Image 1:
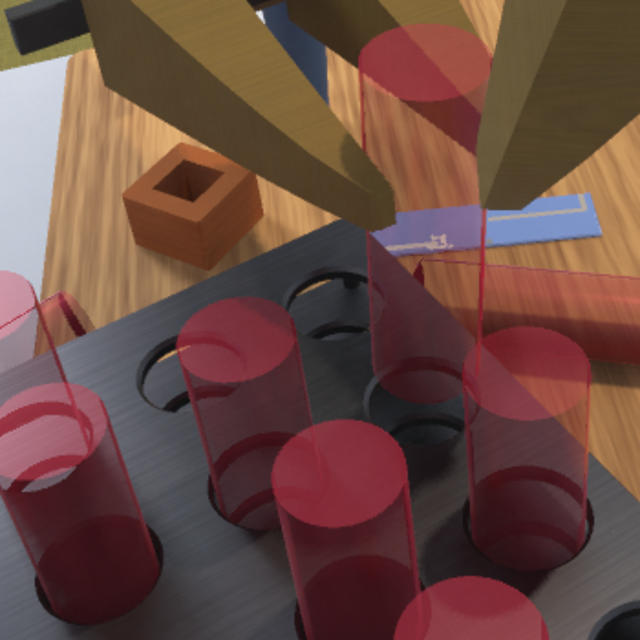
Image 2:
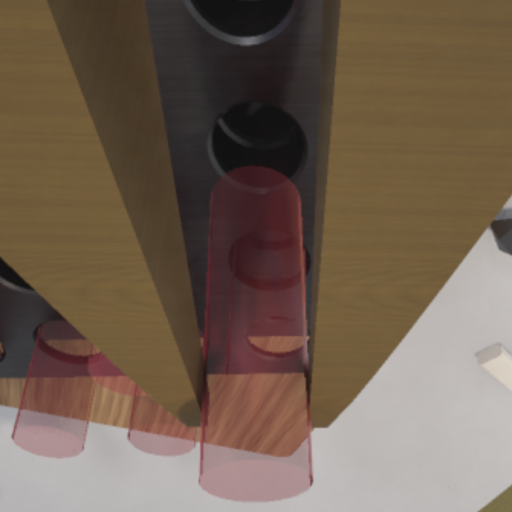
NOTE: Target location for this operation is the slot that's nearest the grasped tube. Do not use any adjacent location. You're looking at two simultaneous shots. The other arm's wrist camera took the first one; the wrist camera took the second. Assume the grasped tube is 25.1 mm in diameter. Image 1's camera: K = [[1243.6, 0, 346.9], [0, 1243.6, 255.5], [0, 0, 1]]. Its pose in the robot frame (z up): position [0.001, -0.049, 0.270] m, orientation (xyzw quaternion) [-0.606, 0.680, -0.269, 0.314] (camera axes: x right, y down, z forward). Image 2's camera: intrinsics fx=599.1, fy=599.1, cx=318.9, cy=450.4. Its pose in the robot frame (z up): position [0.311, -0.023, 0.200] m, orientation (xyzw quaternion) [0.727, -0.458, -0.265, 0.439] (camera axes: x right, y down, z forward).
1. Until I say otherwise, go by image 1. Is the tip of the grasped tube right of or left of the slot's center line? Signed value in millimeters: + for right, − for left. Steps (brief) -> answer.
Tip at (426, 364), slot at (422, 399)
Gap along the axis ≈ 16.2 mm
Pushed straight in, it lands at (430, 410)
Its miss has a component of 7.1 px right
Scale that way ≈ 4.12 px/mm
Offset = 7.1 / 4.12 = 1.7 mm
Answer: 1.7

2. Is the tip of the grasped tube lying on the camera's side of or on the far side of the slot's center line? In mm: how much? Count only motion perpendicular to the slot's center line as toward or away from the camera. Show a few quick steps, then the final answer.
Image 1: tip at (426, 364), slot at (422, 399)
Image 2: tip at (256, 201), slot at (257, 150)
Let g be the gap along the axis, d the offset away from image 1's camera, and s the offset to the right in image 1
s ≈ 1.7 mm
In image 1 it looks 7.9 mm out along the axis: 0.67 g + 0.74 d = 7.9
In image 2 it looks 12.9 mm out along the axis: 0.58 g - 0.76 d + 0.3 s = 12.9
Solving: g = 16.2 mm, d = -4.0 mm
Answer: 4.0 mm to the camera's side

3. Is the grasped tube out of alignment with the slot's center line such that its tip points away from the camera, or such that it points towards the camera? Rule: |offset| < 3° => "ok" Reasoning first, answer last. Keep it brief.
Tip at (426, 364)
50 mm back along its center line: (425, 203)
If it were straight, that would be at (411, 197)
The difference has a component of 6.1 px towards the camera
At about 3.05 px/mm, that's 6.1 / 3.05 = 2.0 mm
Its tail end leans asin(2.0 / 50) = 2° that way, so its tip points away from the camera
Answer: ok

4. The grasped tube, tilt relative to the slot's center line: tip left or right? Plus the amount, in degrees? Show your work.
Tip at (426, 364)
50 mm back along its center line: (425, 203)
If it were straight, that would be at (411, 197)
The difference has a component of 13.5 px right
At about 4.86 px/mm, that's 13.5 / 4.86 = 2.8 mm
Its tail end leans asin(2.8 / 50) = 3° that way, so its tip points left
Answer: 3° left
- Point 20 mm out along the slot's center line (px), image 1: (416, 341)
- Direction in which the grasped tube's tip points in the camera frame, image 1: [0.05, 0.72, 0.69]
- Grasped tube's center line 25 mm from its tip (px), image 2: (256, 271)
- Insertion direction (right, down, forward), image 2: [-0.02, -0.88, 0.47]
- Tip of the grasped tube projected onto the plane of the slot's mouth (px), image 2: (257, 163)
